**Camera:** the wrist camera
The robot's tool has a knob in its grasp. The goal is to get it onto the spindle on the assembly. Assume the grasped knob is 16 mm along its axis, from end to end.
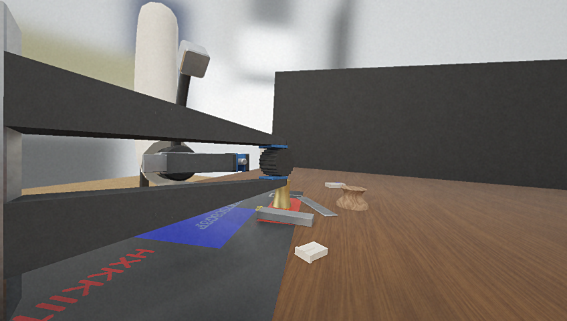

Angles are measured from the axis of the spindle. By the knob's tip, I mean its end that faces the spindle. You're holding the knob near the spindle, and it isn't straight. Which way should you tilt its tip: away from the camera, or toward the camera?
away
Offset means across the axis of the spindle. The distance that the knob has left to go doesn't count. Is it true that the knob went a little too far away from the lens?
Yes
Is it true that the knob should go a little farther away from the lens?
No
